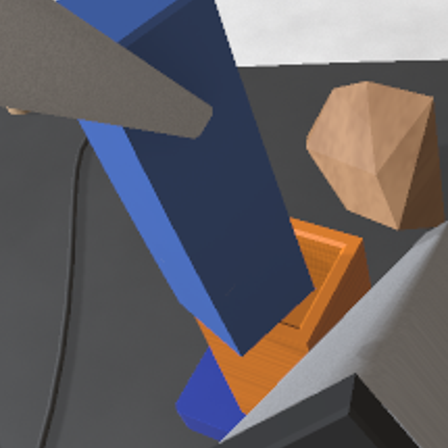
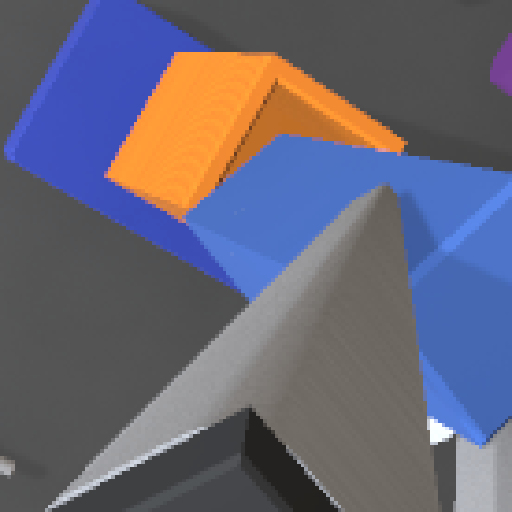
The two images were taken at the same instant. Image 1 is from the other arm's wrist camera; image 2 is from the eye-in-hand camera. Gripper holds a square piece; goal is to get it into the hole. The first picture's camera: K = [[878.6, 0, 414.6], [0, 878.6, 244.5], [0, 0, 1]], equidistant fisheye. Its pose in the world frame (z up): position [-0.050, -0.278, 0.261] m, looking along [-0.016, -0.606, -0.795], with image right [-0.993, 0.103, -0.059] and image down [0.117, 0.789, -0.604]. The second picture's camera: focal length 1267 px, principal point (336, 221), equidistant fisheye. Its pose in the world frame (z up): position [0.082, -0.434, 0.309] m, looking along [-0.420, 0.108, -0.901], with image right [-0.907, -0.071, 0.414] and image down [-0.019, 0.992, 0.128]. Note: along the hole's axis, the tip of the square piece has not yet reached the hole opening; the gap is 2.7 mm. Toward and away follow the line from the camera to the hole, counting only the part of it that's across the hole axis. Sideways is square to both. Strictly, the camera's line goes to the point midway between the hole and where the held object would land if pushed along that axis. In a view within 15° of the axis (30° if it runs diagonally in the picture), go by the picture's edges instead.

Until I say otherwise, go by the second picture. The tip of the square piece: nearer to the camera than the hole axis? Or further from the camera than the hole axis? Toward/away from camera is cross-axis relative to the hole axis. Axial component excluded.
Nearer
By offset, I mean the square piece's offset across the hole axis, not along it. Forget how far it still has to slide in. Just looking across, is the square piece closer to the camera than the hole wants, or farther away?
closer
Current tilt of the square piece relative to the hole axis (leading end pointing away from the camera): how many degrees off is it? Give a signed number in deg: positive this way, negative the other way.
3
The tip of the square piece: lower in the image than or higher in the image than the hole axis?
Lower
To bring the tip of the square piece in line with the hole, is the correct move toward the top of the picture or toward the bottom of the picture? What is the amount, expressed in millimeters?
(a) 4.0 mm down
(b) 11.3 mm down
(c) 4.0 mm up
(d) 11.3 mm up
d
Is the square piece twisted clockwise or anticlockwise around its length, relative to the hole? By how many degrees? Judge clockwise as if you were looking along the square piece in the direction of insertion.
Clockwise, 20 deg
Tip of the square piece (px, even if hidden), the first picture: (247, 298)
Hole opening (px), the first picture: (276, 270)
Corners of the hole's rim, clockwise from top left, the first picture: (255, 220), (342, 245), (298, 325), (209, 295)
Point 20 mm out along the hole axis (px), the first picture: (261, 223)
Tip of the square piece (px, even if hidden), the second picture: (268, 223)
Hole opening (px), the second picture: (299, 173)
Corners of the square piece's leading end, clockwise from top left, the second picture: (188, 217), (278, 140), (345, 230), (259, 305)
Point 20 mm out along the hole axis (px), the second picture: (341, 183)
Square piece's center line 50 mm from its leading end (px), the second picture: (367, 262)
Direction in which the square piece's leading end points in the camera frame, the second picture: [-0.36, -0.12, 0.92]
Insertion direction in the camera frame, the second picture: [-0.41, -0.13, 0.90]
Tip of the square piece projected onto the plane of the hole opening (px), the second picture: (263, 222)
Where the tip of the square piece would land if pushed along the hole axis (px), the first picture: (249, 304)
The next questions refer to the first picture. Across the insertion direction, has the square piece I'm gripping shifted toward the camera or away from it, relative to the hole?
It has shifted toward the camera.
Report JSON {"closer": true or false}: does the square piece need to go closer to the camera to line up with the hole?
{"closer": false}
